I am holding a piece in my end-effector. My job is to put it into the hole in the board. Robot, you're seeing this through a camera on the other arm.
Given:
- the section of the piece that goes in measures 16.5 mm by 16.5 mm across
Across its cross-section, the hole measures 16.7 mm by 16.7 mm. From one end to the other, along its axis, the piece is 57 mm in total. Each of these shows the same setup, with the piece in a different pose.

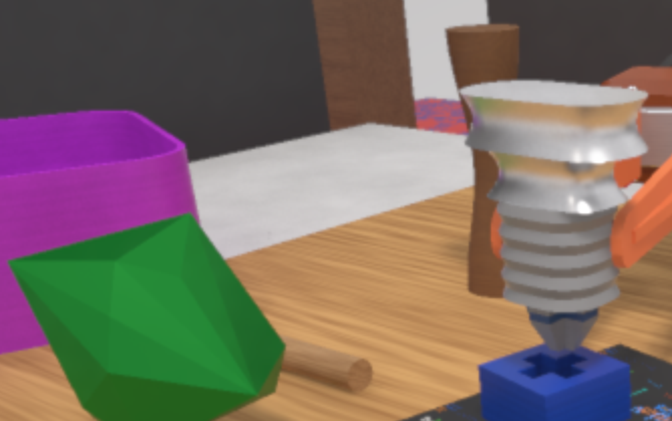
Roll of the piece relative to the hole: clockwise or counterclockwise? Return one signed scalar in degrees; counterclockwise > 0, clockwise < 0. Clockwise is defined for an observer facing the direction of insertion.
+12

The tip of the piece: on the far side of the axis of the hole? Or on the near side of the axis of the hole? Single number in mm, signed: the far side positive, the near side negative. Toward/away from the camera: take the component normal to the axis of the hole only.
0.0

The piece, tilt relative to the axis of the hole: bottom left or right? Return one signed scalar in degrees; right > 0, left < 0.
0

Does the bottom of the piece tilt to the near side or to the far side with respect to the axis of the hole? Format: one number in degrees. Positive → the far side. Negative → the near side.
0
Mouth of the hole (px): (553, 365)
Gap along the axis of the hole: 4.7 mm

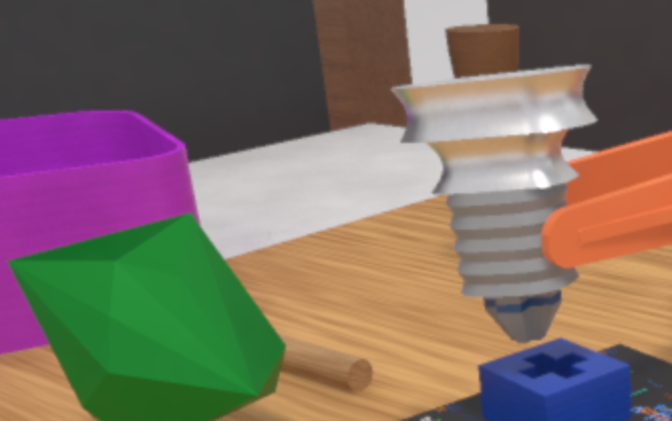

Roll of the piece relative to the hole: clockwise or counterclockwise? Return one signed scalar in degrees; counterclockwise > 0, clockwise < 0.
+32

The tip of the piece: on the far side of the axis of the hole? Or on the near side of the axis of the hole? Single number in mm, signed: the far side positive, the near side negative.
-4.0

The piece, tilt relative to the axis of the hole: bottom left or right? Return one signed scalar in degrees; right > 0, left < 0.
+5

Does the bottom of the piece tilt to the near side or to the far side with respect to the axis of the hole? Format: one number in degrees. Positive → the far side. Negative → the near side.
-5
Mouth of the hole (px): (553, 365)
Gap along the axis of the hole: 8.5 mm

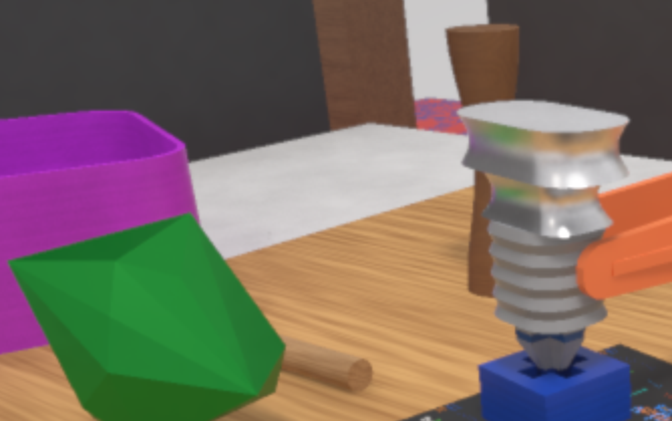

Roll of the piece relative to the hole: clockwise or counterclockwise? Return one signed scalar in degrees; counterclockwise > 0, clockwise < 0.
0

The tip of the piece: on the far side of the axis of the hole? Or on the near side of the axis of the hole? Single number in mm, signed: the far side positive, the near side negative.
0.0

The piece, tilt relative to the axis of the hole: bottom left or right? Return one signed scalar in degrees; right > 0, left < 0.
0

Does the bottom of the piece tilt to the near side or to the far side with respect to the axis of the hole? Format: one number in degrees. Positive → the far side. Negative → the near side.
0
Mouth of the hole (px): (553, 365)
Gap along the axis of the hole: 0.2 mm

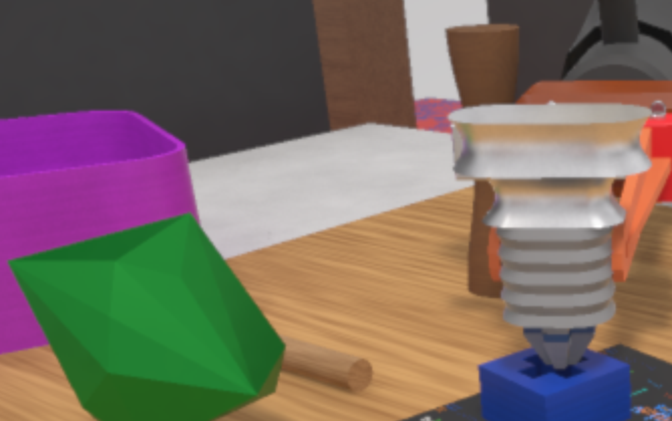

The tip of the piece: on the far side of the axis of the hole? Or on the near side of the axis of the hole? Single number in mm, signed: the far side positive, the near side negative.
+0.4

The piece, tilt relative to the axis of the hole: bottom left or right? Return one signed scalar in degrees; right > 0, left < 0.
0

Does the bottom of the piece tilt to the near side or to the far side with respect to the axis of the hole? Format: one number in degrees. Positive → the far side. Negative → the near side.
0
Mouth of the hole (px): (553, 365)
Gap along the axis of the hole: 0.4 mm
